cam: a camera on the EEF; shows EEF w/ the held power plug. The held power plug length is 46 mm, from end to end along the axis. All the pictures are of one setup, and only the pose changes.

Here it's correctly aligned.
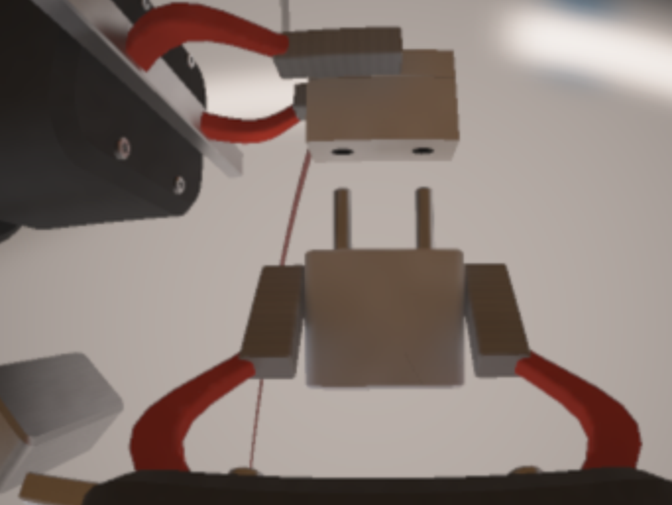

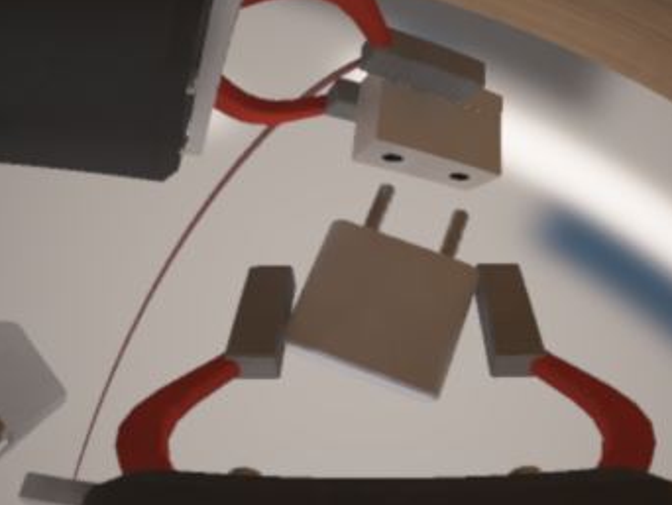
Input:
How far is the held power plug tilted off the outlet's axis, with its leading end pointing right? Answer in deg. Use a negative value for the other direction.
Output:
14.2
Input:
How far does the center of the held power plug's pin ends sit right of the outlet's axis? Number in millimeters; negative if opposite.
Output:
0
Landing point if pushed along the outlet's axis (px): [427, 167]
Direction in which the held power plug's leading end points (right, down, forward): [0.35, -0.90, 0.25]
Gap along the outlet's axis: 9 mm

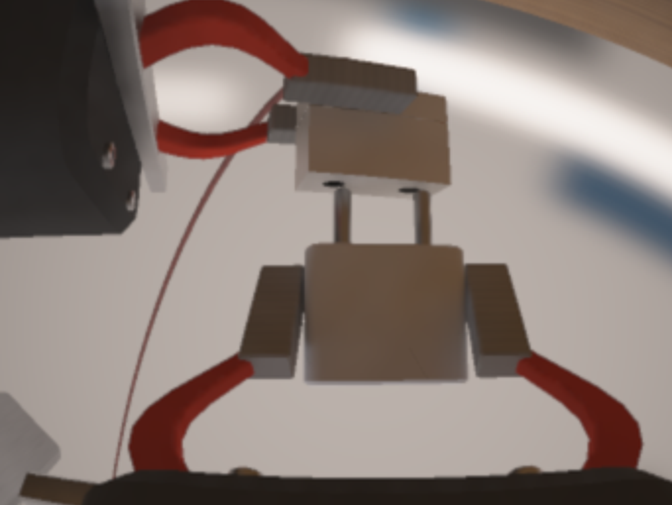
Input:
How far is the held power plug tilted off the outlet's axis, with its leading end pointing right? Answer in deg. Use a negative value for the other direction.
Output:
0.0
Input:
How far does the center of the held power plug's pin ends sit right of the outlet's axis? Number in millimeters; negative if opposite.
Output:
2
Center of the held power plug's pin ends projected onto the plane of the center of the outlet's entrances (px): [382, 187]
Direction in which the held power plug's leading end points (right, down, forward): [-0.01, -0.99, 0.14]
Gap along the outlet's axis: 1 mm

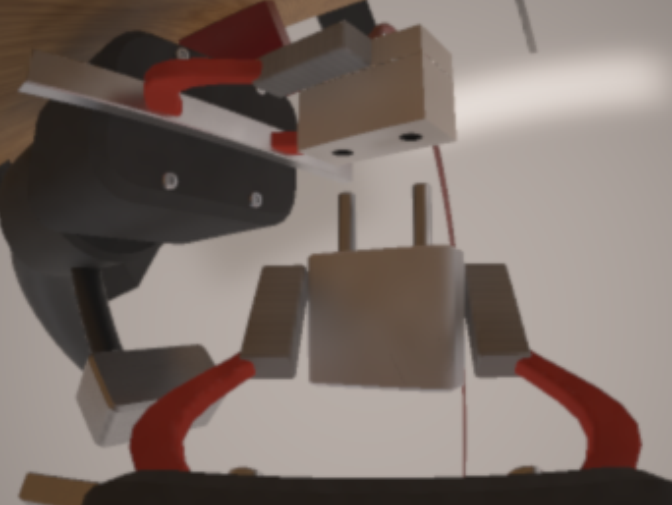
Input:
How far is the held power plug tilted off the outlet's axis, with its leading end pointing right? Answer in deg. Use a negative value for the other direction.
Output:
0.0
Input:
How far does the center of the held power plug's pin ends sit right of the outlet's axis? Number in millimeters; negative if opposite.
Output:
2
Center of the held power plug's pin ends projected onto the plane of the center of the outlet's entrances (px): [382, 148]
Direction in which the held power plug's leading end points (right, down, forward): [-0.01, -1.00, -0.01]
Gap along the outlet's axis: 10 mm

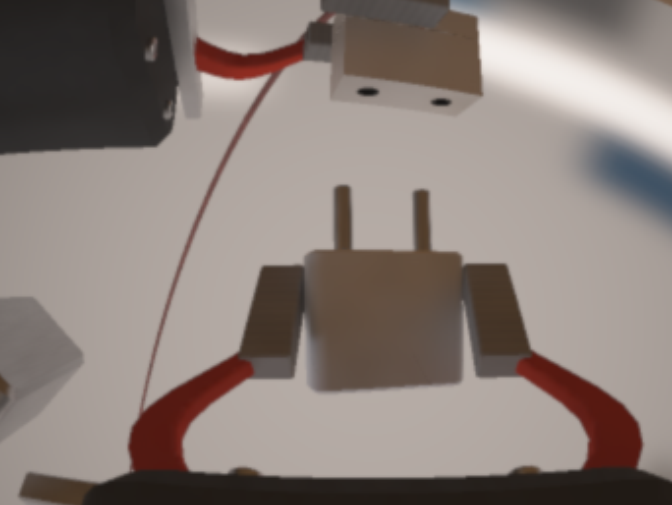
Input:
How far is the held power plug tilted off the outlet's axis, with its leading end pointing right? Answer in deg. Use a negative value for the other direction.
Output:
-1.4
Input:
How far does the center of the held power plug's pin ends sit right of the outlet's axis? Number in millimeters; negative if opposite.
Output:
-5
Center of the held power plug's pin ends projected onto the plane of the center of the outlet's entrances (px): [383, 93]
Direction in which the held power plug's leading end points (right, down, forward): [-0.01, -1.00, -0.05]
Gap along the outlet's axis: 24 mm

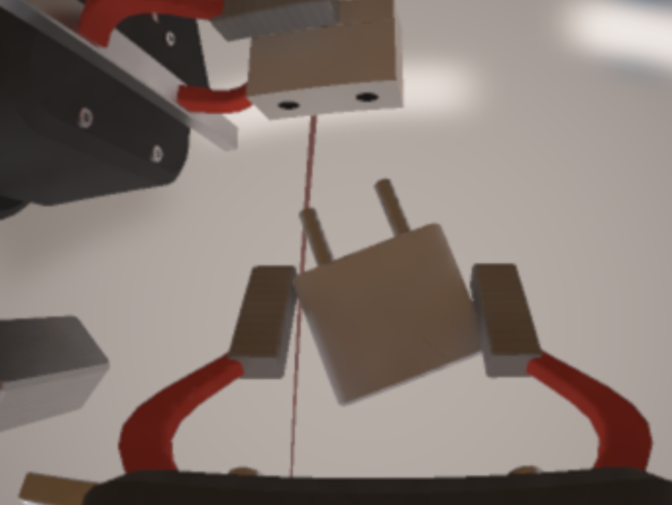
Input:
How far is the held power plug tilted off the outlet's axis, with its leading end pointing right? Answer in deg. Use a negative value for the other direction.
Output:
-20.0
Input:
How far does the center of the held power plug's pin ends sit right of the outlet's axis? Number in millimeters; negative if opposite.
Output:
4
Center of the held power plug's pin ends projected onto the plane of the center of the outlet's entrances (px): [343, 110]
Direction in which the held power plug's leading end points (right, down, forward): [-0.36, -0.93, 0.07]
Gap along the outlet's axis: 22 mm
